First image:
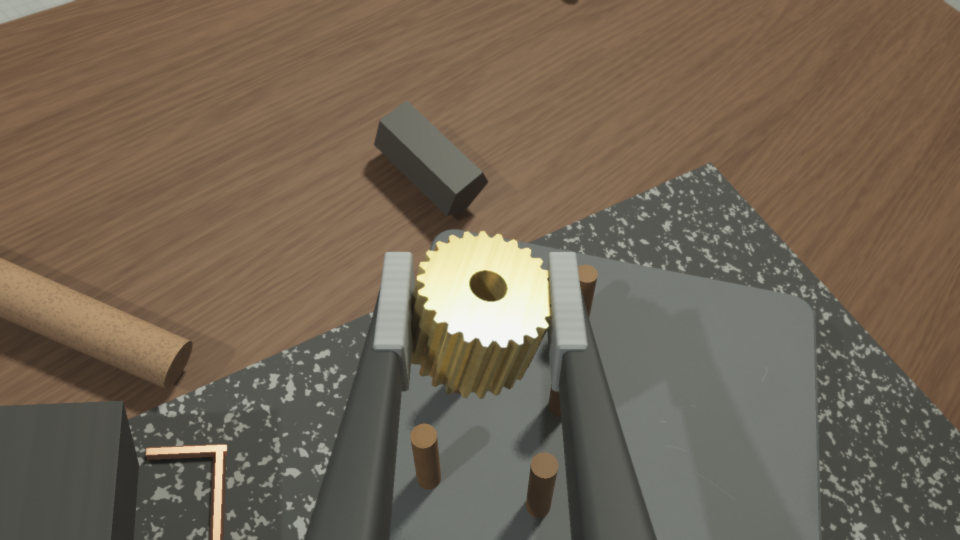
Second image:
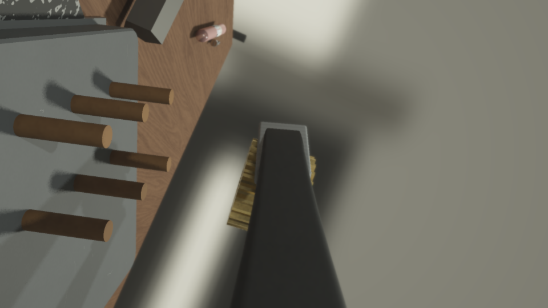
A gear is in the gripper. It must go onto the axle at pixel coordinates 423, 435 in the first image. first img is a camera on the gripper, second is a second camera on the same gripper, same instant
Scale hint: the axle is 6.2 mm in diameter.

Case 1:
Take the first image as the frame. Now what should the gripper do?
Tilt the gear's tail end 11.7° left, pivoting on its leading end. Shift the gear 11.0 mm left and 1.6 mm closer to the camera. Then slide it straight on.
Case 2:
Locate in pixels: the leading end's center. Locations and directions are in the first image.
x=468, y=340
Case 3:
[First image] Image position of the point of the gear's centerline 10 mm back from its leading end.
x=479, y=311
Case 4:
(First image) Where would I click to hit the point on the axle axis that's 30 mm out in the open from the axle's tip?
x=415, y=367
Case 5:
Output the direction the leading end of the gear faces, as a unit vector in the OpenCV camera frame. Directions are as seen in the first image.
[-0.20, 0.61, 0.76]
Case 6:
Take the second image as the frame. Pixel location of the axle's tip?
x=107, y=136
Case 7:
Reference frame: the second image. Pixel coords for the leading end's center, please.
x=239, y=180
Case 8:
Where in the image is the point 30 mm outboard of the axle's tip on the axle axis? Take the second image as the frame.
x=218, y=151
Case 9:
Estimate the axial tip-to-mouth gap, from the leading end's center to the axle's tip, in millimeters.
35.8
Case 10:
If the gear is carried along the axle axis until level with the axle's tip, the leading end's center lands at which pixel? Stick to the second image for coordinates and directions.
x=115, y=164
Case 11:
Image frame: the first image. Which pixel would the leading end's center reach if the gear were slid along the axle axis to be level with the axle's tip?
x=470, y=425
